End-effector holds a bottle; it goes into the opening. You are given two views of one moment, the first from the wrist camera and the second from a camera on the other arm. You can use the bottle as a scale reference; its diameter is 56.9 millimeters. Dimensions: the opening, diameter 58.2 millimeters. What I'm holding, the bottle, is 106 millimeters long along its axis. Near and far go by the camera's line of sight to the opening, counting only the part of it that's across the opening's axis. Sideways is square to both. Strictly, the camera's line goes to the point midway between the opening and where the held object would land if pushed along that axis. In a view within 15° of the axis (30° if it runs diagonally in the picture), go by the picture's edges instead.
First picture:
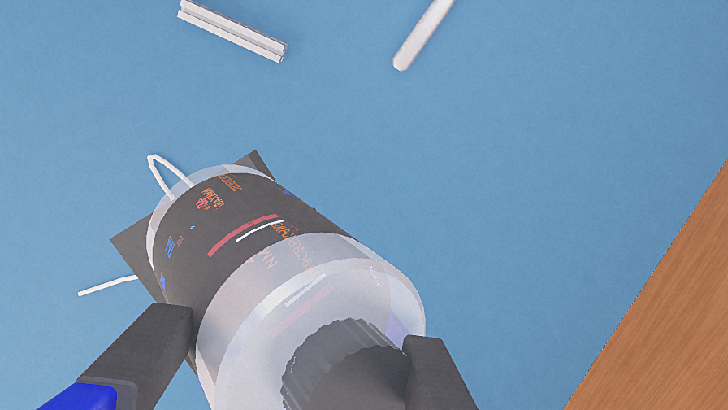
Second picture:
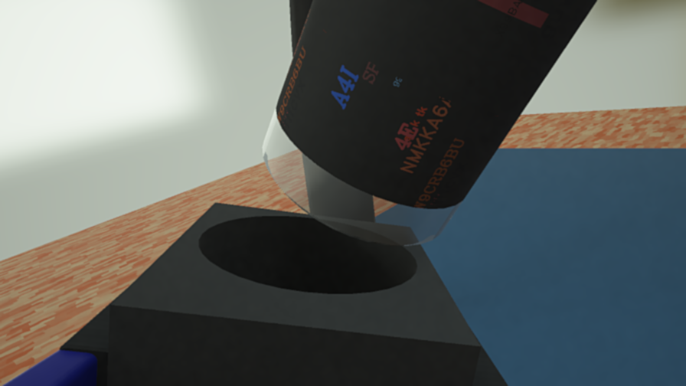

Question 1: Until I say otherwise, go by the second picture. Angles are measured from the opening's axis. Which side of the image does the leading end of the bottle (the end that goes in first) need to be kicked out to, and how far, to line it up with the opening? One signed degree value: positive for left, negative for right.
-15°
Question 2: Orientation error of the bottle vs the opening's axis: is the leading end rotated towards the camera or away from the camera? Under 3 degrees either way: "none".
Away
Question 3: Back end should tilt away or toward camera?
away
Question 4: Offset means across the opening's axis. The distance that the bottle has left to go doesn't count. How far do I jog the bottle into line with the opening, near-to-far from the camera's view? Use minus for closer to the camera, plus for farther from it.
-12.6 mm
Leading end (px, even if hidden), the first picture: (223, 234)
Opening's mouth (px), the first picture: (224, 261)
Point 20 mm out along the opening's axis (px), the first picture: (217, 275)
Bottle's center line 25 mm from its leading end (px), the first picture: (244, 258)
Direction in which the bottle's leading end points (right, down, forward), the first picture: [-0.51, -0.30, 0.80]
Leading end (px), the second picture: (355, 180)
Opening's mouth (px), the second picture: (310, 246)
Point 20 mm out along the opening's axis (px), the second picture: (319, 174)
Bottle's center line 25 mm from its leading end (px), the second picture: (393, 106)
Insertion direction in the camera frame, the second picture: [-0.14, 0.97, 0.21]
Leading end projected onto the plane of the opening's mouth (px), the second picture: (347, 237)
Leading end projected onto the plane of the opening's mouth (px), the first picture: (229, 225)
